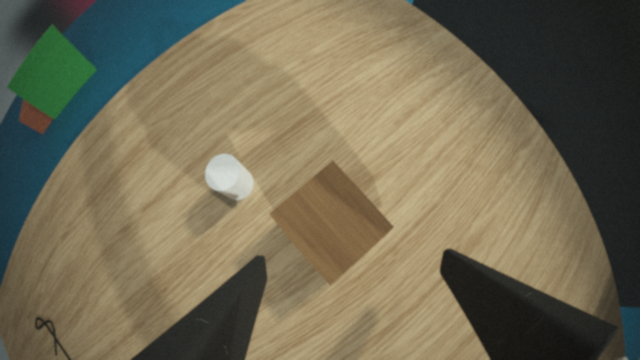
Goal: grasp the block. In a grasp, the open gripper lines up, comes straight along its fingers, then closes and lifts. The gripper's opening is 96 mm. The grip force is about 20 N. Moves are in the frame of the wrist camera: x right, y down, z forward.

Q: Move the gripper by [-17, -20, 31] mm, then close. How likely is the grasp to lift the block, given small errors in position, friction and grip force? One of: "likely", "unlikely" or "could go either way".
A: likely
